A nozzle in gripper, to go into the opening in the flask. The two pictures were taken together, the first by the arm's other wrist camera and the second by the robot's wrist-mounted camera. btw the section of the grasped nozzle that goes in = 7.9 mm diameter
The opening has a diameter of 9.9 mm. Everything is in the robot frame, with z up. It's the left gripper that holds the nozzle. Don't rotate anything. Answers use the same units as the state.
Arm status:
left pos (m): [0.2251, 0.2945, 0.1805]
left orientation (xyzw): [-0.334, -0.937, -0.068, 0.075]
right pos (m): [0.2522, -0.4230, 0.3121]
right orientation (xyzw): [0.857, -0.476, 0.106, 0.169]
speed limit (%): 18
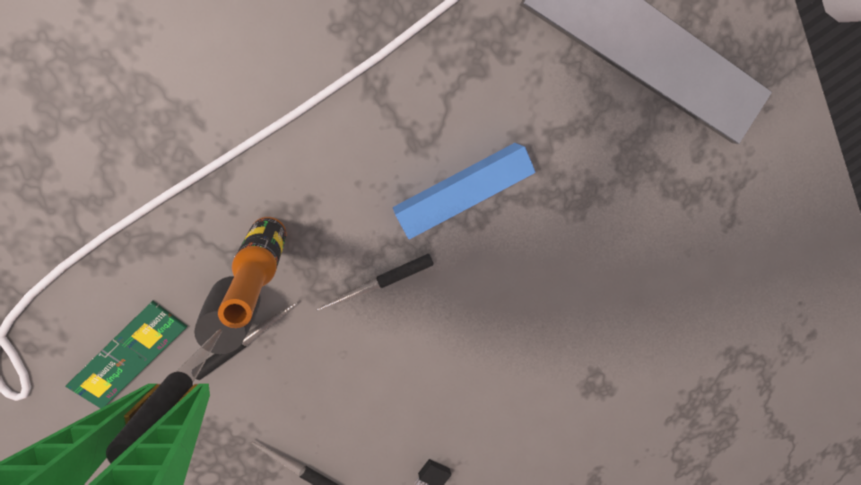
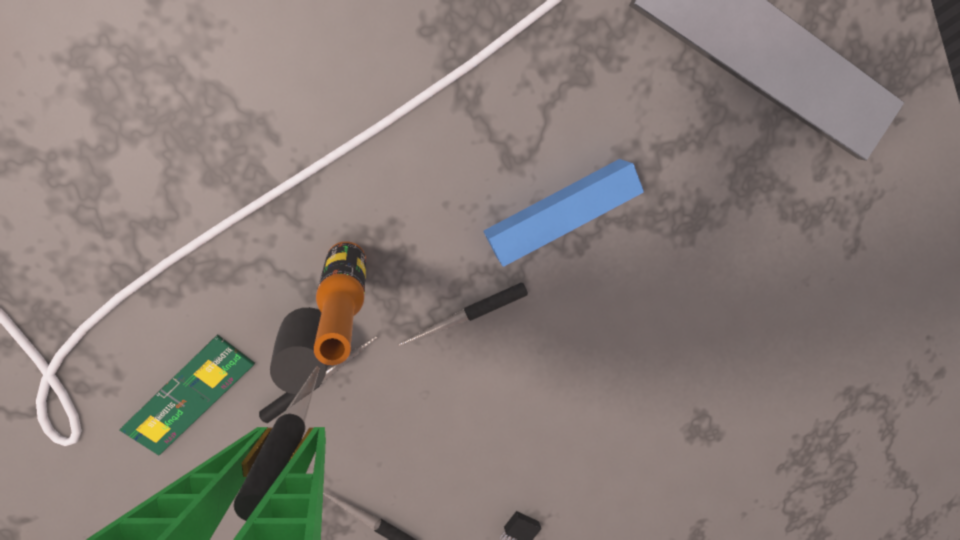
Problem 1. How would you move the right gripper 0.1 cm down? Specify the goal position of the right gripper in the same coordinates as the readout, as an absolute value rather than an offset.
[0.2522, -0.4230, 0.3111]

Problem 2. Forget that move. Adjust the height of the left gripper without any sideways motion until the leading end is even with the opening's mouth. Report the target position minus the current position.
[0.0000, 0.0000, -0.0065]
